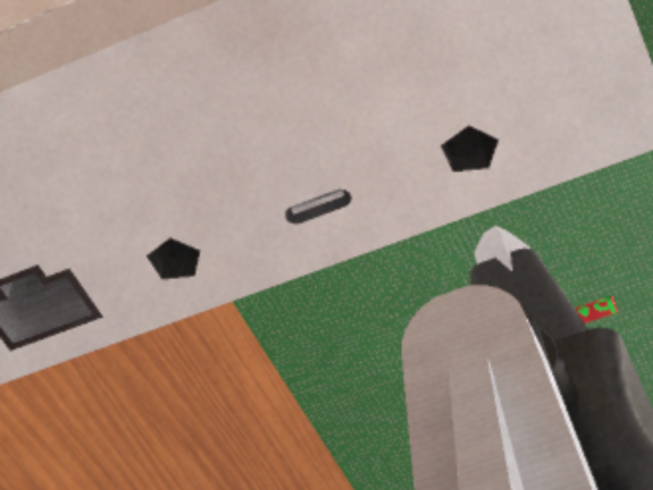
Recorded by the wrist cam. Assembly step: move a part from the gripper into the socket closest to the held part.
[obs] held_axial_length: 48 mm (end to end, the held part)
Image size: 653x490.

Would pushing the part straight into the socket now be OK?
Yes. It's lined up and straight, so guide it straight in.
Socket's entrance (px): (470, 150)
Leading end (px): (495, 235)
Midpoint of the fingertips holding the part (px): (523, 430)
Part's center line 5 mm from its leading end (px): (505, 267)
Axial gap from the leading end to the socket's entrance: 15 mm
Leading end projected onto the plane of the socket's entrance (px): (470, 150)
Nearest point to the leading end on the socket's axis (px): (495, 235)
